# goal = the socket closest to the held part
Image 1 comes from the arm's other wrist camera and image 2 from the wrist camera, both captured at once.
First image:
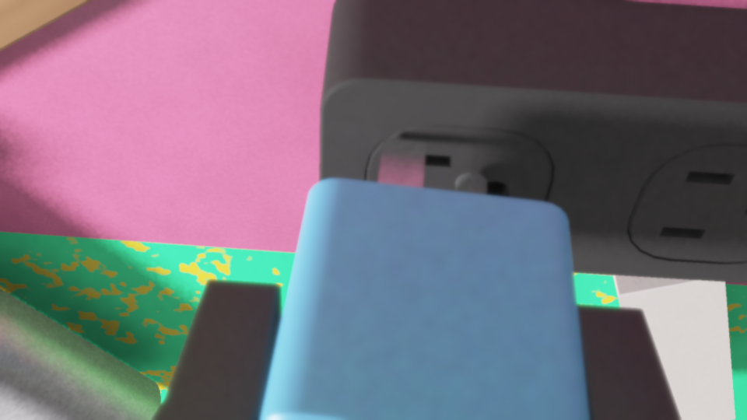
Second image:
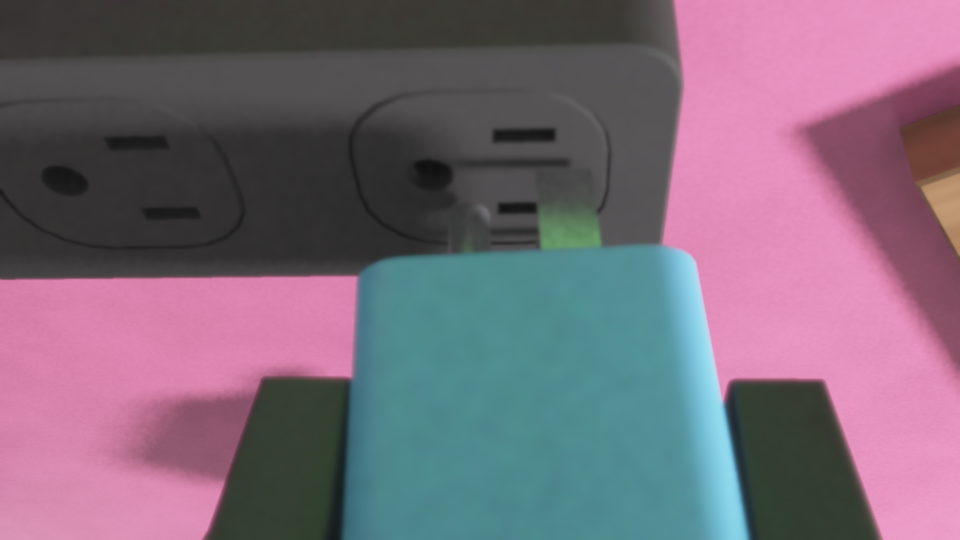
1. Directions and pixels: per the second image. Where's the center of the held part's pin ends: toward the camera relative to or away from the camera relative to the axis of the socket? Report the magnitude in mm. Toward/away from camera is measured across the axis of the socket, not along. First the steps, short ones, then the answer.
The second image: tip at (518, 209), socket at (480, 174)
The first image: tip at (433, 177), socket at (456, 191)
Let g be the gap along the axis, d the offset away from the second image's camera, and s the offset to the right in the second image
s ≈ 4.5 mm
In the second image it looks 4.0 mm out along the axis: 0.76 g + 0.65 d - 0.02 s = 4.0
In the first image it looks -2.4 mm out along the axis: 0.7 g - 0.69 d - 0.16 s = -2.4
Solving: g = 1.8 mm, d = 4.2 mm
Answer: Away, 4.2 mm
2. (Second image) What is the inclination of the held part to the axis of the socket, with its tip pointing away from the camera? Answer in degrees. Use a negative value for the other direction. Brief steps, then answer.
Tip at (518, 209)
30 mm back along its center line: (533, 440)
If it were straight, that would be at (515, 441)
The difference has a component of 1.0 px toward the camera
At about 4.42 px/mm, that's 1.0 / 4.42 = 0.2 mm
Its rear end leans asin(0.2 / 30) = 0° that way
Answer: 0
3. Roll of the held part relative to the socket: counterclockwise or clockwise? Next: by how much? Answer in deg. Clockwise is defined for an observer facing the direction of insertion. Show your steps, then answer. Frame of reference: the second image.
Across its tip, its midline runs from (449, 213) to (588, 206)
Matched to the socket, that would run from (449, 214) to (588, 205)
So it's rolled about 1° clockwise
Answer: Clockwise, 1°
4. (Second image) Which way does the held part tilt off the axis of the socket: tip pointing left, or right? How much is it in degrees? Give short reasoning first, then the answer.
Tip at (518, 209)
30 mm back along its center line: (533, 440)
If it were straight, that would be at (515, 441)
The difference has a component of 17.9 px right
At about 9.91 px/mm, that's 17.9 / 9.91 = 1.8 mm
Its rear end leans asin(1.8 / 30) = 3° that way, so its tip points left
Answer: Left, 3°
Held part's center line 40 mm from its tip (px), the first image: (419, 407)
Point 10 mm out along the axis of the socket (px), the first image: (459, 238)
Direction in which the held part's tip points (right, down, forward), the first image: [0.09, -0.72, 0.69]
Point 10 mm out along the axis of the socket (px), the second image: (478, 243)
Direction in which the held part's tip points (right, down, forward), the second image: [-0.03, -0.81, 0.59]
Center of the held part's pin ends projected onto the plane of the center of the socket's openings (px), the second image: (518, 198)
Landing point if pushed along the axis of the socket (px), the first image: (433, 169)
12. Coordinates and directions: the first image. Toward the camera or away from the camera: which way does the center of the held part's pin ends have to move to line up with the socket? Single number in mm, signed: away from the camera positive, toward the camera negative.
5.1
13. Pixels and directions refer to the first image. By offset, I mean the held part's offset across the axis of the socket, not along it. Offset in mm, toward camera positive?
5.1 mm
